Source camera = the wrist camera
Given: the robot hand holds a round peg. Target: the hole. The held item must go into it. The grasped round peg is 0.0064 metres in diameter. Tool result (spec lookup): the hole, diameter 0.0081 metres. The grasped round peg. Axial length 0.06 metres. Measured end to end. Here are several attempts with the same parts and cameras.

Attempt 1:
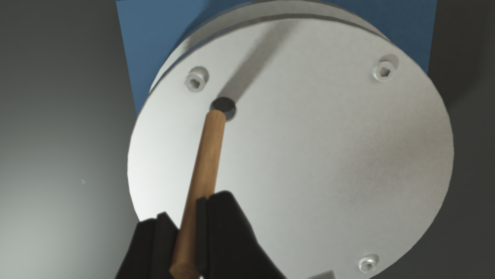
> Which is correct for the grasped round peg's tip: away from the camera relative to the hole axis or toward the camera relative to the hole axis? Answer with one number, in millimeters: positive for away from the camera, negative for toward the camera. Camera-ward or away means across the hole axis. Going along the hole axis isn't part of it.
1.4
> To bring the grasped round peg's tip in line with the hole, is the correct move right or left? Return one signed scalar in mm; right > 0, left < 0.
2.2
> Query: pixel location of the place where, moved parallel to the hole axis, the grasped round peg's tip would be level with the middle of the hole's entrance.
(216, 113)

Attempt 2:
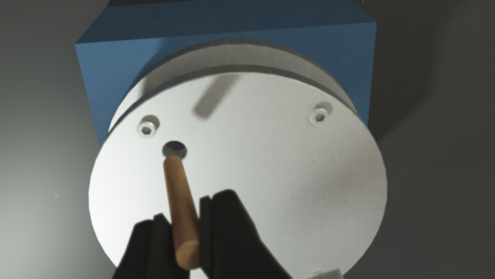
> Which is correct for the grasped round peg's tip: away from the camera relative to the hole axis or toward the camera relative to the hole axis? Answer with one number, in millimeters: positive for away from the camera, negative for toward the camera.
-1.7
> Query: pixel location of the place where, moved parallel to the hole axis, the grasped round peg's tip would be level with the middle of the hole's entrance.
(175, 147)

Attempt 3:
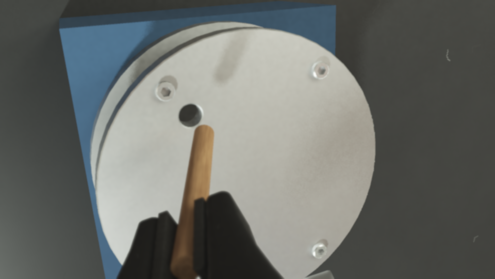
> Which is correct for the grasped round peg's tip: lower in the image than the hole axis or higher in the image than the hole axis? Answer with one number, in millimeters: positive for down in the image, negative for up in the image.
2.1
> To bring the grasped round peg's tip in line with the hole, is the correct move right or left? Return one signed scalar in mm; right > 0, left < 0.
-0.5
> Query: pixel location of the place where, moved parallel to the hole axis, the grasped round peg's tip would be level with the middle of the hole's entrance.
(192, 121)

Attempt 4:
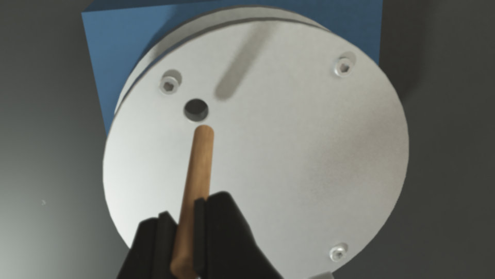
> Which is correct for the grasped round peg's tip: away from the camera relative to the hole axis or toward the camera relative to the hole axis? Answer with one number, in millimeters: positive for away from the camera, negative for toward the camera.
4.4
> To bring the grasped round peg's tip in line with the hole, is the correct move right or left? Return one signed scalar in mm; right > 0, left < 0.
-1.1
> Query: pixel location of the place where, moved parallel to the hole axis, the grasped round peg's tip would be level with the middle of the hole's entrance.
(202, 122)

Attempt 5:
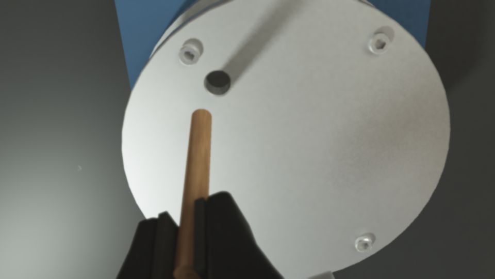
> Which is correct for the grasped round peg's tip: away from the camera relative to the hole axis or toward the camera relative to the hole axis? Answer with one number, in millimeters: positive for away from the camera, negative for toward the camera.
9.1
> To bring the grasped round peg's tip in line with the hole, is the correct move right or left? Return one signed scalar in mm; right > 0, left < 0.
3.7
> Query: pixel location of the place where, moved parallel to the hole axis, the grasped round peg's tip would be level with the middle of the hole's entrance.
(203, 108)

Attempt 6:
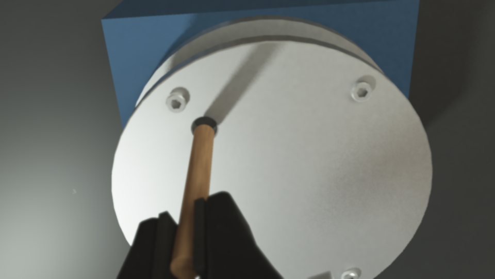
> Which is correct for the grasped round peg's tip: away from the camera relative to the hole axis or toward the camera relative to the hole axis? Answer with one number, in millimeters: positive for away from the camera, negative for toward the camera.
0.0
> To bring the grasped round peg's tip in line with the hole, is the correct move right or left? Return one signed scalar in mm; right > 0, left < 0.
0.0
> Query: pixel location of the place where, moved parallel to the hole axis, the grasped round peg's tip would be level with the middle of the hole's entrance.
(204, 128)

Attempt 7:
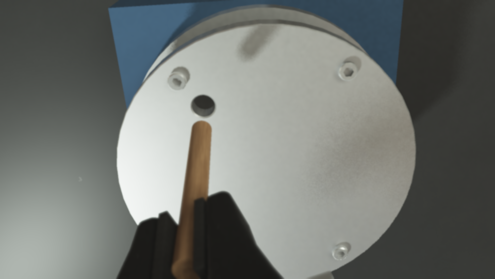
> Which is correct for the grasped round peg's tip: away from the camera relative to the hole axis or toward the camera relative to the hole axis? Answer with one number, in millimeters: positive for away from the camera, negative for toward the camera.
0.4
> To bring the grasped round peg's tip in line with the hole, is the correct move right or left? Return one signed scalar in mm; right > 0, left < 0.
-0.7
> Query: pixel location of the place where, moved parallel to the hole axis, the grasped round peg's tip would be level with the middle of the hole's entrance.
(205, 107)

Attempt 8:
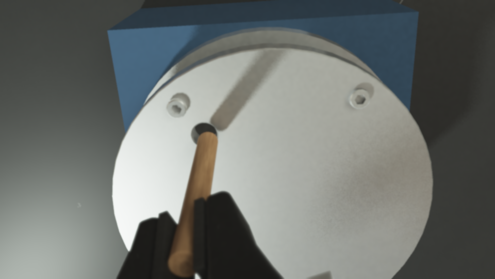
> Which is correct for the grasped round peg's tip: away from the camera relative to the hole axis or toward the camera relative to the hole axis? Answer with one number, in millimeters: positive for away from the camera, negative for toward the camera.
0.0
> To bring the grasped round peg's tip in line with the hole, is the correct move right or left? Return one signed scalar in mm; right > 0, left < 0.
-1.5
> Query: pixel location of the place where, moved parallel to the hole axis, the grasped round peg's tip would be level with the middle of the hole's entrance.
(209, 135)
